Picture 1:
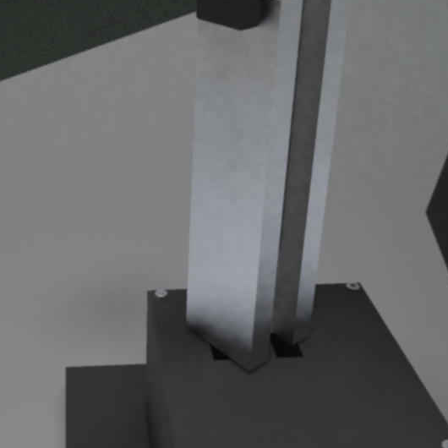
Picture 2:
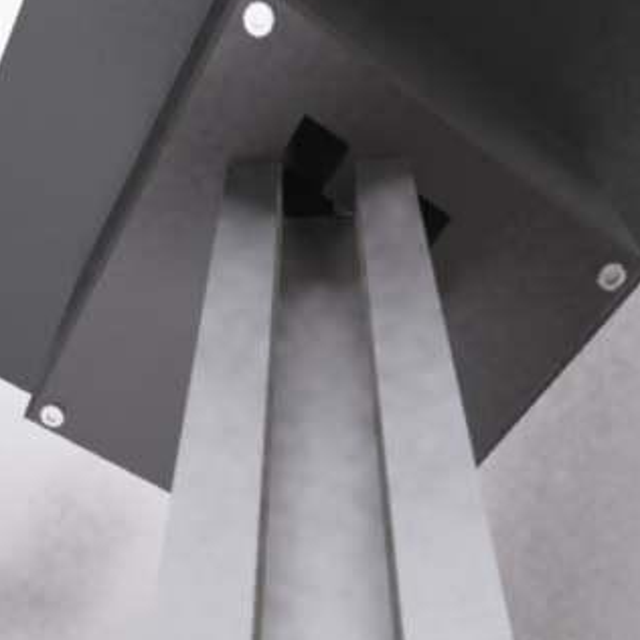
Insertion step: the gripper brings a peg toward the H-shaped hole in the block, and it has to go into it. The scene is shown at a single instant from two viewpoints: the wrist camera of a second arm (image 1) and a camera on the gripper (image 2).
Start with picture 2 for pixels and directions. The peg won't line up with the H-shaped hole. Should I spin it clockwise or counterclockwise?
Spin it 35° clockwise.
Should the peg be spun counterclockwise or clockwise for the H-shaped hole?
Clockwise
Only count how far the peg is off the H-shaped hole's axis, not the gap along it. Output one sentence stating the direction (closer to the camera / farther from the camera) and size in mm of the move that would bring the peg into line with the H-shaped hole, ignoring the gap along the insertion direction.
Move it 1 mm closer to the camera.
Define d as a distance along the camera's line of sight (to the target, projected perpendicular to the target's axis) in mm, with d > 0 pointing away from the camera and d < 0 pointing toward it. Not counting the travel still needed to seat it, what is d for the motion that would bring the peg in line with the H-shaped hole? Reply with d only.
-1
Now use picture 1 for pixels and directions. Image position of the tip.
(246, 330)
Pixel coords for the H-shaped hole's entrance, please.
(248, 330)
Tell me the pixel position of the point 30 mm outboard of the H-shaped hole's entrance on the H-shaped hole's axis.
(253, 266)
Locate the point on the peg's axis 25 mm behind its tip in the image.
(251, 277)
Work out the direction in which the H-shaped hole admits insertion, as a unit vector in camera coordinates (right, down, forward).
[0.02, 0.91, 0.41]
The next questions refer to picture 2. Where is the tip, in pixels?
(319, 253)
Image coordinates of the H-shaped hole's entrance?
(330, 245)
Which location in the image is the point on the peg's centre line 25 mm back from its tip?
(320, 307)
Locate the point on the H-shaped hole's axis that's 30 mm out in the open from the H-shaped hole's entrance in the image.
(333, 310)
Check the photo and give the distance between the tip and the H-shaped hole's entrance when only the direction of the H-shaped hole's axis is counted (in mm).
1
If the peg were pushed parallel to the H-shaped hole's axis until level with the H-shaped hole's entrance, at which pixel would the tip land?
(319, 250)
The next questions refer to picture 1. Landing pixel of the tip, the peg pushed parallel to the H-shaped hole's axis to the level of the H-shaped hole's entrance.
(246, 333)
